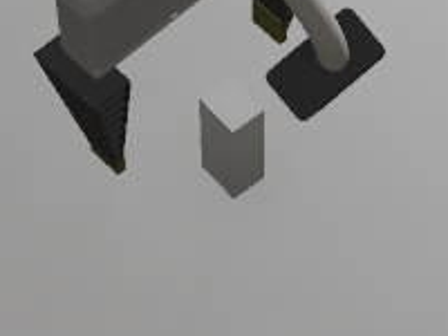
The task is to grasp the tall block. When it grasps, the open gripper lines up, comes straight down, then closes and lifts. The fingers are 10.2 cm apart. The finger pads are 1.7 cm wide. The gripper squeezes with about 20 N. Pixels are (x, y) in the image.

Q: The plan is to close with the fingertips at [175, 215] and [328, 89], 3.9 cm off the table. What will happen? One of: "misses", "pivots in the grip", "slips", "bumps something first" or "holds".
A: holds
